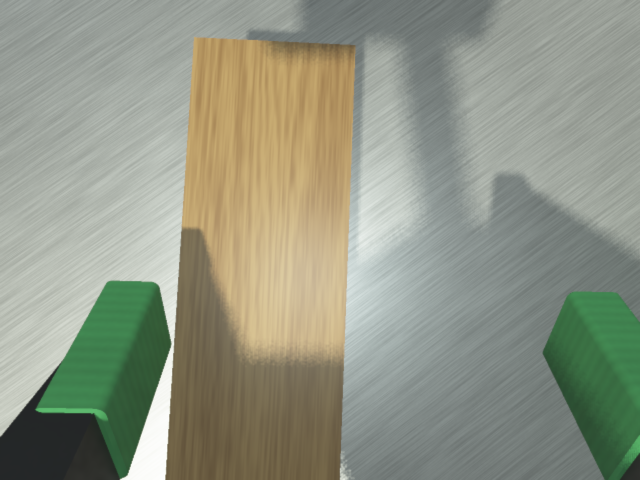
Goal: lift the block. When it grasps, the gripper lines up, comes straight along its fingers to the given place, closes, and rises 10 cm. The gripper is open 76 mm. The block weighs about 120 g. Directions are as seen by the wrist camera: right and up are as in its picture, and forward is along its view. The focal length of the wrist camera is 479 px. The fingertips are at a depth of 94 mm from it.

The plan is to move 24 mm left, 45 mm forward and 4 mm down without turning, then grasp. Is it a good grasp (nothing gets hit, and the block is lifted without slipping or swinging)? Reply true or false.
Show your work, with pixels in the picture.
Open fingertips: (135, 303) and (397, 309)
Their height above the table: 22 mm
Way in: clear.
The fingers overlap it by 44 mm from their tips.
Width at the pads: 39 mm
Once gripped, the pads press on it head-on.
Weight: about 120 g
Center of mass: (272, 260)
The pads can hold that.
Answer: true
